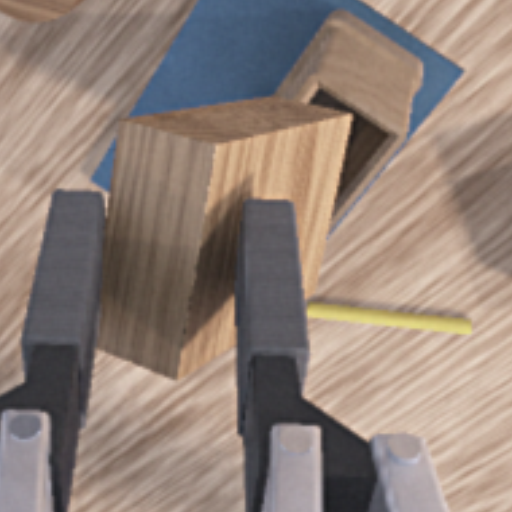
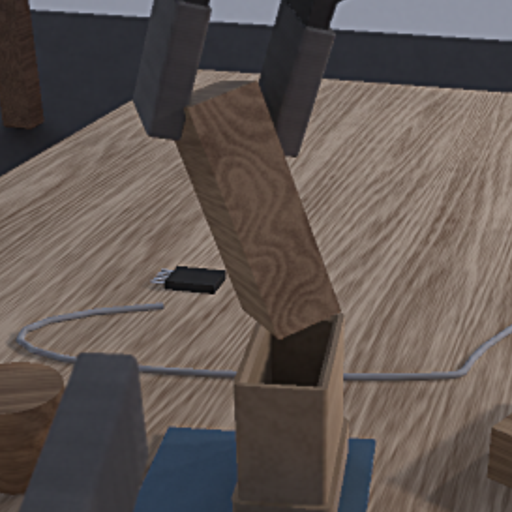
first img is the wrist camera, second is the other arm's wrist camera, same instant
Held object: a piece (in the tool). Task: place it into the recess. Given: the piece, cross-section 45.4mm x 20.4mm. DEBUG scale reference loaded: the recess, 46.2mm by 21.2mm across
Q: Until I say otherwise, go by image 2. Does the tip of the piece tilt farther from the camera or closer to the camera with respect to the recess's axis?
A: closer

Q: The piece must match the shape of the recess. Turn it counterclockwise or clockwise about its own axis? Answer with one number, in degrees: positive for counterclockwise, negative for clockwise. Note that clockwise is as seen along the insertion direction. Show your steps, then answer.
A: Across its tip, its midline runs from (259, 323) to (318, 297)
Matched to the recess, that would run from (259, 319) to (319, 301)
So it's rolled about 26° counterclockwise
Final answer: -26

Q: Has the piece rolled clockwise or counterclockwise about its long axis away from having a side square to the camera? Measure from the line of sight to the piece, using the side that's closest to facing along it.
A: counterclockwise

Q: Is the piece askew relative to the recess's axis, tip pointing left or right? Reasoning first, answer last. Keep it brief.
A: Tip at (289, 310)
50 mm back along its center line: (230, 157)
If it were straight, that would be at (286, 153)
The difference has a component of 57.4 px left
At about 3.45 px/mm, that's 57.4 / 3.45 = 16.6 mm
Its back end leans asin(16.6 / 50) = 19° that way, so its tip points right
Final answer: right
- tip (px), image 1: (294, 195)
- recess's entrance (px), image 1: (301, 181)
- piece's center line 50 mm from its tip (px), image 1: (198, 232)
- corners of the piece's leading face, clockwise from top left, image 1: (274, 95), (352, 114), (315, 292), (242, 268)
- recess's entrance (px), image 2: (292, 346)
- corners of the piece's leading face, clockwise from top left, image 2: (242, 309), (298, 285), (341, 311), (279, 340)
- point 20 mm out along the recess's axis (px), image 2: (291, 288)
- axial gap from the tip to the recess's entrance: 11.8 mm
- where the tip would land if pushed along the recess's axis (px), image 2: (289, 344)
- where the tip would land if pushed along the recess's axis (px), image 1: (301, 175)
